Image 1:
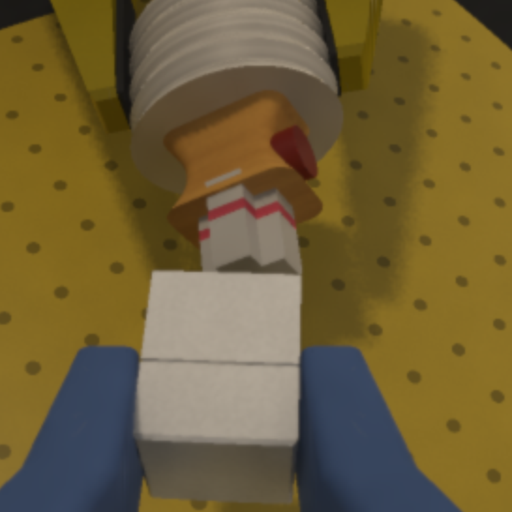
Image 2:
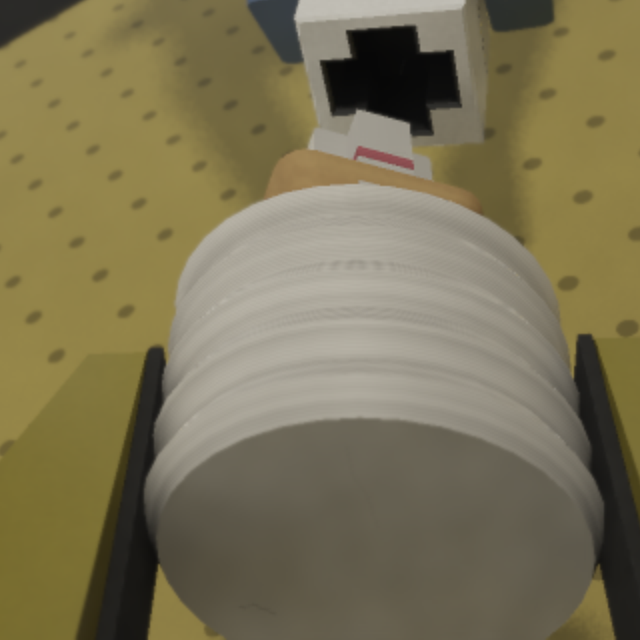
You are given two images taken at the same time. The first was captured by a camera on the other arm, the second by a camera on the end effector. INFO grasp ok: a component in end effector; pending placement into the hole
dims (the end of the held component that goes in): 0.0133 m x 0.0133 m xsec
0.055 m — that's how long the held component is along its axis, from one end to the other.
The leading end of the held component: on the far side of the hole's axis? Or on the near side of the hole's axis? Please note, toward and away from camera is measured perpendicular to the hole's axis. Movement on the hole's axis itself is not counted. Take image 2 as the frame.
Far side
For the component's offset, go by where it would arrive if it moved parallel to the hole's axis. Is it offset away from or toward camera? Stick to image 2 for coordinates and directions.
Away
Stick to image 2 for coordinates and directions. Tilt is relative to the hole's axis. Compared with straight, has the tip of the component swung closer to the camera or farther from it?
farther
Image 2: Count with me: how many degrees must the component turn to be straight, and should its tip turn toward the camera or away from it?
7 degrees, toward the camera.
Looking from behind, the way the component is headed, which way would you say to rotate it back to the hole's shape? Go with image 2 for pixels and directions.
Counterclockwise.
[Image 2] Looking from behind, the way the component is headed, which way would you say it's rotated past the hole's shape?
Clockwise.
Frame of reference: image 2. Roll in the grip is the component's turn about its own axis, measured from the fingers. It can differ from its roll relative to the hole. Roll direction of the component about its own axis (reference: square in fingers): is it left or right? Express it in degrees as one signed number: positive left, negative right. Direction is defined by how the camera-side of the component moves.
-20
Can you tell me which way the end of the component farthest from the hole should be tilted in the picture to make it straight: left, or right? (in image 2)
Left
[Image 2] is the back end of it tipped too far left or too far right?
right
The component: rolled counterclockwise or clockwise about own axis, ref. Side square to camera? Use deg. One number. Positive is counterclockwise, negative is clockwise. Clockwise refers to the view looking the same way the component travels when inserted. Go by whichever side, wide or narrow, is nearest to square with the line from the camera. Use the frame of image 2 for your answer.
-20
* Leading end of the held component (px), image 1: (253, 281)
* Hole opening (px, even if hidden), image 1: (229, 312)
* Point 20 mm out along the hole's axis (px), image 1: (236, 202)
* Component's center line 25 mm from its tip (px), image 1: (238, 150)
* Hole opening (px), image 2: (391, 84)
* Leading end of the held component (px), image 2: (364, 162)
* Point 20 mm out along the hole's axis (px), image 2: (373, 196)
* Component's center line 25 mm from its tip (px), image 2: (368, 305)
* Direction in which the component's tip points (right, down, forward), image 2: [-0.01, -0.54, 0.84]
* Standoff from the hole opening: 8.6 mm
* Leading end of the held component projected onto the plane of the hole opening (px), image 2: (372, 116)
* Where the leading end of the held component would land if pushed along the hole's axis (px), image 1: (250, 330)
